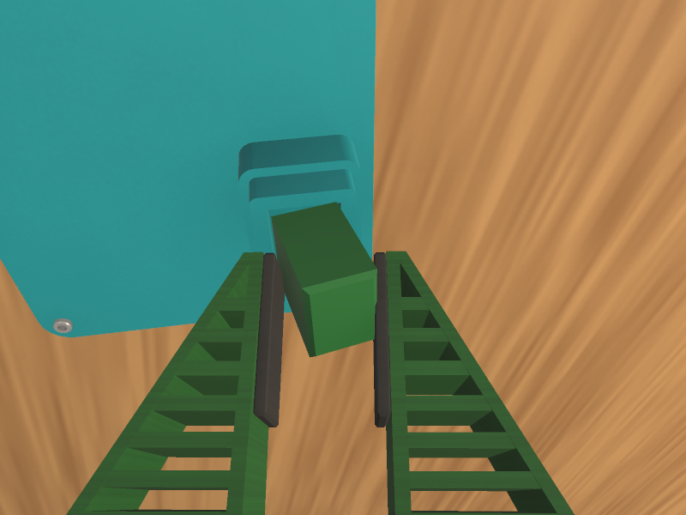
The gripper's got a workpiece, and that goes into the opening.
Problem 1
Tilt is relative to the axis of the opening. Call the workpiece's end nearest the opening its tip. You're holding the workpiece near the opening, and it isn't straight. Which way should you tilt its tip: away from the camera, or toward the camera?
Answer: toward

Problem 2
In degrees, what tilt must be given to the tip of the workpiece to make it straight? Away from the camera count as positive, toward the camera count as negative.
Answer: -3°

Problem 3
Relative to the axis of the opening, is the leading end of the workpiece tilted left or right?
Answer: left

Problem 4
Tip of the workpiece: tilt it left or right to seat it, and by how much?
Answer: Right by 12°

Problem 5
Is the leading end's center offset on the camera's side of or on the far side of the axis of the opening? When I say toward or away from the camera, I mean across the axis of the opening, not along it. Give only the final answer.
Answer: camera's side

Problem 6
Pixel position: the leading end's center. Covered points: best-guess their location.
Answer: x=306, y=241

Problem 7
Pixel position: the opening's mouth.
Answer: x=307, y=241

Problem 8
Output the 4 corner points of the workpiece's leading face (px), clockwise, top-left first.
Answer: x=275, y=216, x=330, y=204, x=334, y=262, x=283, y=275

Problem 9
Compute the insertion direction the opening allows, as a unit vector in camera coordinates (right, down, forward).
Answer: [-0.13, -0.67, 0.73]

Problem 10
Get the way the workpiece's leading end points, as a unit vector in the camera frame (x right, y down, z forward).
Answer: [-0.33, -0.60, 0.73]

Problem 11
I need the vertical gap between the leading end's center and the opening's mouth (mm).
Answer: 3.5

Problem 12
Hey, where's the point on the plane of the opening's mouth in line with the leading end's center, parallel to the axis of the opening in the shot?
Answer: x=304, y=229

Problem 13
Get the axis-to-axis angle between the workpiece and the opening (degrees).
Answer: 12
